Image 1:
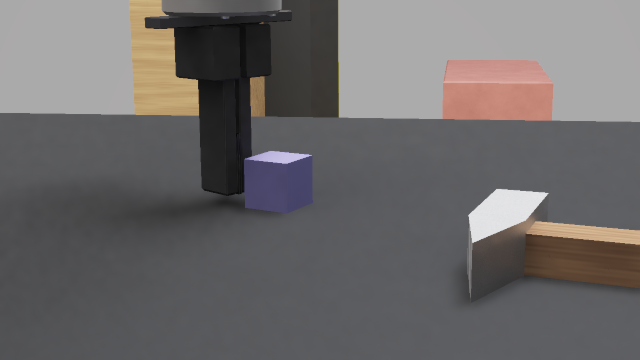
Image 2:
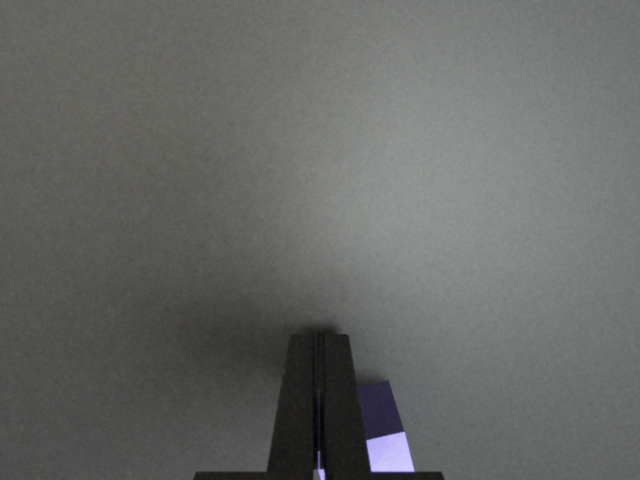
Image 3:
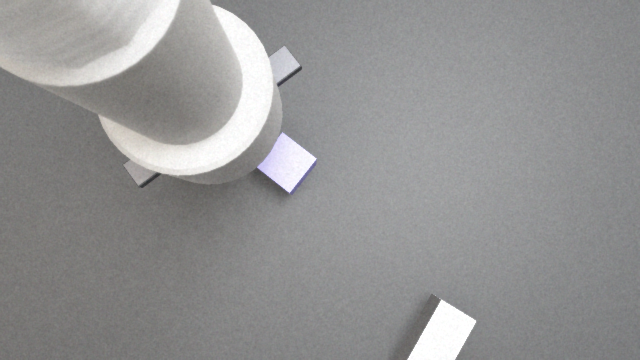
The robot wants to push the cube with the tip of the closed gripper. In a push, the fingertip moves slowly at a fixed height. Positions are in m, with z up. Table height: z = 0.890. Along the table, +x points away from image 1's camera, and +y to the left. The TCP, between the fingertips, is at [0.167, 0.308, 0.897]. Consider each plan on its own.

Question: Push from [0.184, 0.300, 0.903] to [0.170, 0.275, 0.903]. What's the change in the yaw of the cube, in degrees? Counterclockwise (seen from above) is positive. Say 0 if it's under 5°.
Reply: -28

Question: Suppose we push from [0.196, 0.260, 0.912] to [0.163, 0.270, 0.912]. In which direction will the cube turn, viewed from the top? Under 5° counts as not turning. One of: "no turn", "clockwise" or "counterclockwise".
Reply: clockwise

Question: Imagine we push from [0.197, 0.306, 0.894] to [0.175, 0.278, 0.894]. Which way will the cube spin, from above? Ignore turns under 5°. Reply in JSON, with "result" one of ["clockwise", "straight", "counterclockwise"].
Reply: {"result": "clockwise"}

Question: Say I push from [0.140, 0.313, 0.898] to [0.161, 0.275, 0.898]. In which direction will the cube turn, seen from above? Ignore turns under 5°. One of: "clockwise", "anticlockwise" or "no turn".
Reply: clockwise

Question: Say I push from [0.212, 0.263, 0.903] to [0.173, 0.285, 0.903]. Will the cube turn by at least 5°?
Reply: Yes

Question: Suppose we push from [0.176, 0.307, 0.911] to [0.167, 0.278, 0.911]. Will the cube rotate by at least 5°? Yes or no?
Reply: Yes

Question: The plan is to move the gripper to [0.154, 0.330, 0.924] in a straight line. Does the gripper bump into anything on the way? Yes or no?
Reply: No
